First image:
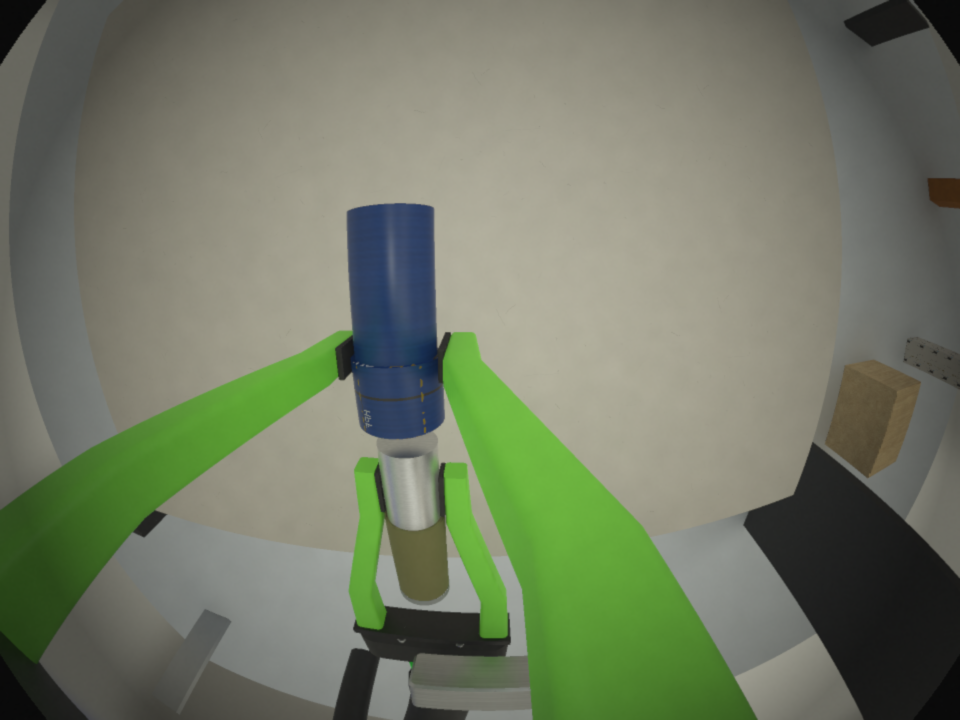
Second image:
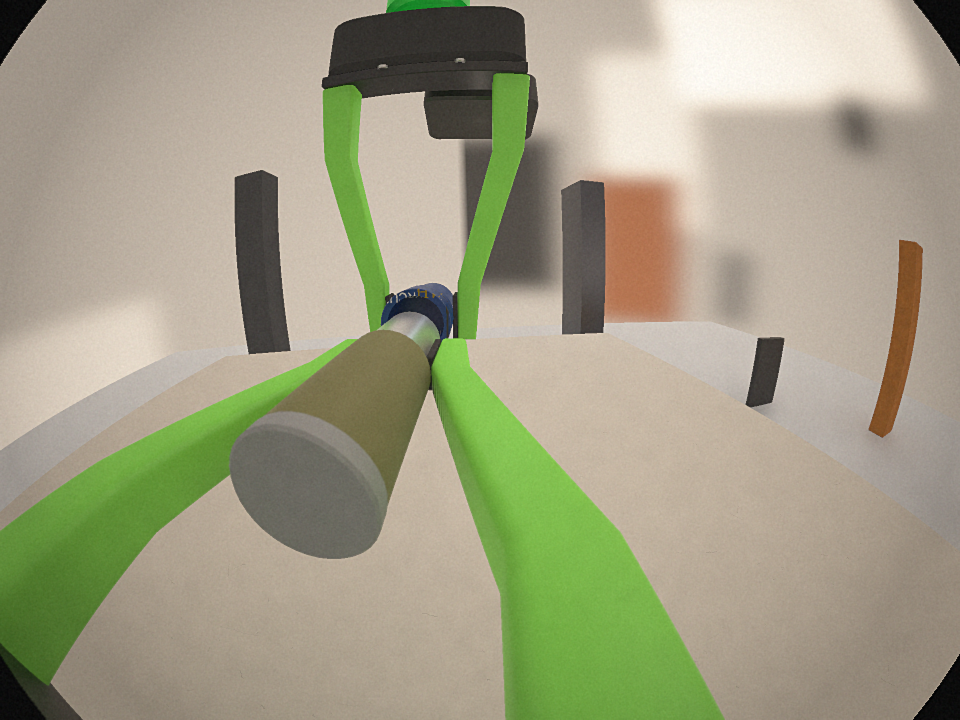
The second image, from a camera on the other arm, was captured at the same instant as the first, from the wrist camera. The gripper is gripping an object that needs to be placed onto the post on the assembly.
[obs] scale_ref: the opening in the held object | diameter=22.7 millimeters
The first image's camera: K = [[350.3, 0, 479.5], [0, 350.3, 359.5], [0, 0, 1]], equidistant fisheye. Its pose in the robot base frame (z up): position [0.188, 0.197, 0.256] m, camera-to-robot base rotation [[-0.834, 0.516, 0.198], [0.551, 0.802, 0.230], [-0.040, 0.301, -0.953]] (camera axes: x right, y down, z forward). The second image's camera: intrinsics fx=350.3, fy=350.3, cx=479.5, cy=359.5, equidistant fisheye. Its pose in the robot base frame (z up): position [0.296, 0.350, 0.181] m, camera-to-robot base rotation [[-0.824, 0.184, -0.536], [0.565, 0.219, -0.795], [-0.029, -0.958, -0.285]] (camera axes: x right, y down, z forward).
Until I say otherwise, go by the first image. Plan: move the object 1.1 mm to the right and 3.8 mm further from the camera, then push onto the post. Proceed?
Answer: No. Tilt the object's back end 2° nearer to the camera, pivoting on its leading end. Then make that move, and push it straight on.
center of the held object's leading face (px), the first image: (402, 418)
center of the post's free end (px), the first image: (407, 440)
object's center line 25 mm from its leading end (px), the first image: (395, 344)
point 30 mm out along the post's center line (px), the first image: (401, 360)
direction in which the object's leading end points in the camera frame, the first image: [0.01, 0.96, 0.29]
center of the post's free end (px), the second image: (410, 341)
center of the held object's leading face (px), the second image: (415, 324)
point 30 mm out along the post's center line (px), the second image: (423, 324)
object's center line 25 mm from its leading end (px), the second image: (423, 315)
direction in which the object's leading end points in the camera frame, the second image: [0.02, 0.27, -0.96]
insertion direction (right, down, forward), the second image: [0.00, 0.31, -0.95]
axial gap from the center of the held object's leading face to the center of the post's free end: 11.0 mm
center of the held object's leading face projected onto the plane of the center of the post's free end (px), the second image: (409, 330)
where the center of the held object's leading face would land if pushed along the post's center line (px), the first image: (404, 446)
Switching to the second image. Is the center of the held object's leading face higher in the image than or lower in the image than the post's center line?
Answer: higher
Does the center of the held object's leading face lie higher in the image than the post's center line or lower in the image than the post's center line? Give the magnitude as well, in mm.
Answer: 3.9 mm higher
